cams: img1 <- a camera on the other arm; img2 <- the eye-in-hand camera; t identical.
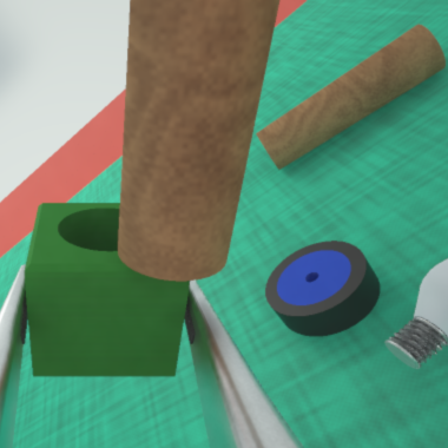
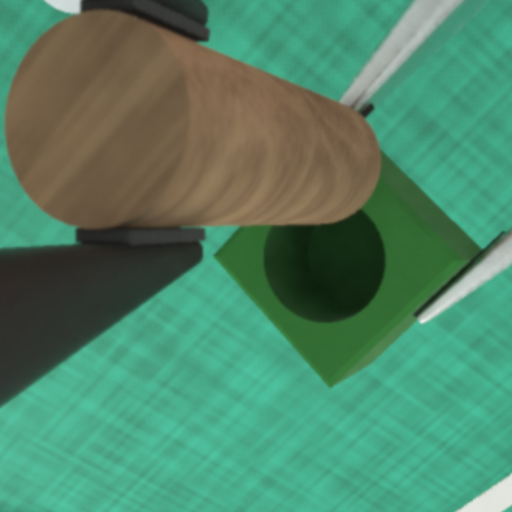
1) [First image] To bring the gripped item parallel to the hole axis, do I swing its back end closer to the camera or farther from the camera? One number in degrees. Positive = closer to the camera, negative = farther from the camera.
0
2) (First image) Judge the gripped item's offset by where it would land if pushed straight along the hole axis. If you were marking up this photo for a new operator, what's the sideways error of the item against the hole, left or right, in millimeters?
Right, 20.1 mm
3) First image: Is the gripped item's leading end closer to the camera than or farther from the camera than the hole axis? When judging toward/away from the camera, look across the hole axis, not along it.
Closer
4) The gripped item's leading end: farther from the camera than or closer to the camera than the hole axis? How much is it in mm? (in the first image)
14.4 mm closer
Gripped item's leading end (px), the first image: (171, 252)
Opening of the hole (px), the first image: (107, 227)
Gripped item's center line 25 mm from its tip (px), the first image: (181, 168)
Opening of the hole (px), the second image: (322, 259)
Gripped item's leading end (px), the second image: (320, 162)
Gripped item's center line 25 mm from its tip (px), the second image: (286, 155)
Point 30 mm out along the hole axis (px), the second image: (281, 265)
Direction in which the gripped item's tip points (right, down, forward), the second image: [0.42, 0.00, 0.91]
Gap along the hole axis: 0.2 mm
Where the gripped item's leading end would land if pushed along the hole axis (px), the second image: (320, 162)
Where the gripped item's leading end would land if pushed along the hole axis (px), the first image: (171, 252)
